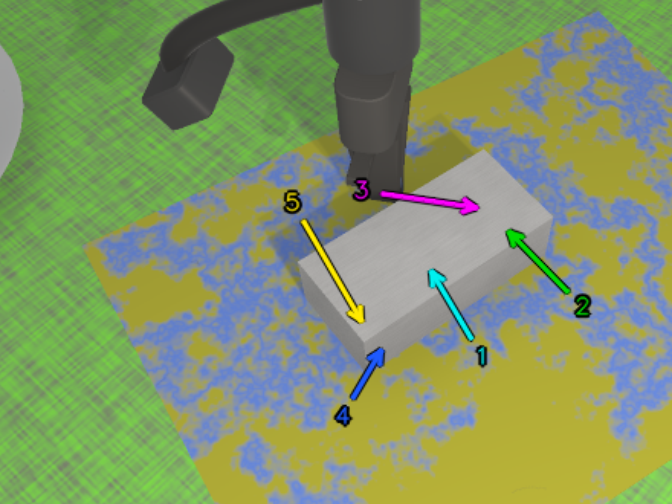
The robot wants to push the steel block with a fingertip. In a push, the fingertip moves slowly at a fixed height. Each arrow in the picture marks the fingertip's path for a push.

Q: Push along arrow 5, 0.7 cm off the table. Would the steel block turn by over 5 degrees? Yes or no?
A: Yes

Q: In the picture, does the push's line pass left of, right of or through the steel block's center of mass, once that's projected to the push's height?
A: Left of it

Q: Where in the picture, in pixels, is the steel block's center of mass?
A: (427, 258)

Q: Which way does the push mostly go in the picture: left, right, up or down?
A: down
